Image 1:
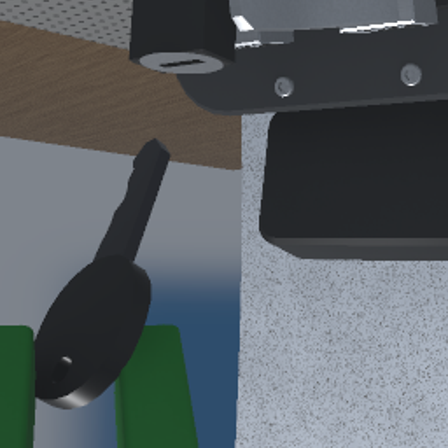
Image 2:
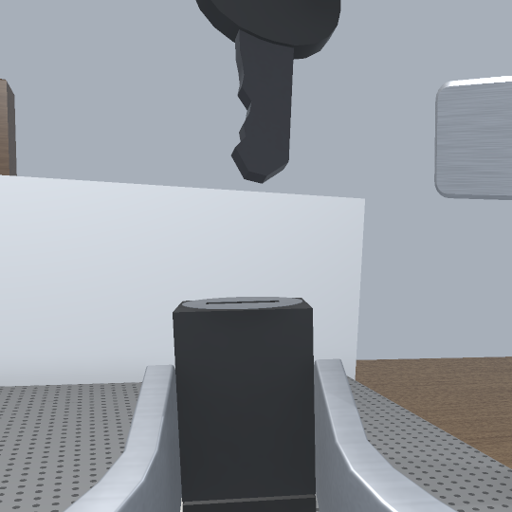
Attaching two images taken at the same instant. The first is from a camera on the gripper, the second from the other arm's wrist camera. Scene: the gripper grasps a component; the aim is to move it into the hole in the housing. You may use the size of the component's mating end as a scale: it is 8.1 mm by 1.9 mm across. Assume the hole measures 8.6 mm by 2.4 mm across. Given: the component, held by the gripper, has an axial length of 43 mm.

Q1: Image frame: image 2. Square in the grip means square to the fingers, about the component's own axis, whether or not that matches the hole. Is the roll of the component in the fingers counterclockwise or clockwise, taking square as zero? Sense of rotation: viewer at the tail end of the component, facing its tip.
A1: clockwise

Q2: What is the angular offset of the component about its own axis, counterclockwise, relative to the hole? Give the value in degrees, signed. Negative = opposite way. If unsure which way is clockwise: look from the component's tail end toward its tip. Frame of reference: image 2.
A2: 17

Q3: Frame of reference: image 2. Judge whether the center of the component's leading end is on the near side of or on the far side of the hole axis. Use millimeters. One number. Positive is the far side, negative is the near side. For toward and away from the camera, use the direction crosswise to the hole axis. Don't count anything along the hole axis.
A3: 8.4

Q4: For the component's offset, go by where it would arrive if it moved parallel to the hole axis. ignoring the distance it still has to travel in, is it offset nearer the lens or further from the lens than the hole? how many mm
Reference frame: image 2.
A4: further from the lens, 8.4 mm

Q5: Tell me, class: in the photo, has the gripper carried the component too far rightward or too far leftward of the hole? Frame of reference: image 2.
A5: It has carried it too far rightward.

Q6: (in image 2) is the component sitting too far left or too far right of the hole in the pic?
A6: too far right

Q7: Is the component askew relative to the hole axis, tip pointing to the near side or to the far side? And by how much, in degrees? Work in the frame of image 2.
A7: 29° to the near side

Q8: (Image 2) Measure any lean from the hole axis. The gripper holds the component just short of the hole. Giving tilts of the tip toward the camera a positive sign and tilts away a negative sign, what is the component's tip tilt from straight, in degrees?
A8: +29°

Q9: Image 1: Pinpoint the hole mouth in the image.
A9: (181, 63)

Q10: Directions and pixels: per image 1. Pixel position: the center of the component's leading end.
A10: (155, 143)

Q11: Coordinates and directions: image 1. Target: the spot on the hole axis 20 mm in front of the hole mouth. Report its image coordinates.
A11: (174, 182)

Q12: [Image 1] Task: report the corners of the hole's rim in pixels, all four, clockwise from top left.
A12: (157, 64), (198, 58), (206, 62), (165, 67)

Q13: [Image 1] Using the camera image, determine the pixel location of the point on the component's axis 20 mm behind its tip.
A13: (115, 254)

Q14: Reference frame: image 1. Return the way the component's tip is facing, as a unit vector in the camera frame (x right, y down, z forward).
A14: [0.34, -0.77, 0.54]

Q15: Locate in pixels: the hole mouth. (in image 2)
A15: (242, 302)

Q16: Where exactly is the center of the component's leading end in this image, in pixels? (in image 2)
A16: (255, 177)

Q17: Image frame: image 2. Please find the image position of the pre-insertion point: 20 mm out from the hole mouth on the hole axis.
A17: (236, 125)

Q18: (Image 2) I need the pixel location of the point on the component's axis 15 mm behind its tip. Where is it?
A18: (261, 82)

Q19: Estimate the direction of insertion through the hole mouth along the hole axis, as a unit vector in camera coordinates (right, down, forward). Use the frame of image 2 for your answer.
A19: [0.02, 0.99, 0.16]

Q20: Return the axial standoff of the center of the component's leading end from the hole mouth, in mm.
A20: 15.0

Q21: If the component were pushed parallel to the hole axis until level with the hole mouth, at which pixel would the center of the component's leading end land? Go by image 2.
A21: (259, 295)

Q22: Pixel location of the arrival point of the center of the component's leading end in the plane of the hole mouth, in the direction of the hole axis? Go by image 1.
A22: (160, 49)

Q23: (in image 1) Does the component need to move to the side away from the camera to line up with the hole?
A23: Yes

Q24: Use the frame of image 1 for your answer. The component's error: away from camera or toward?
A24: Toward the camera.
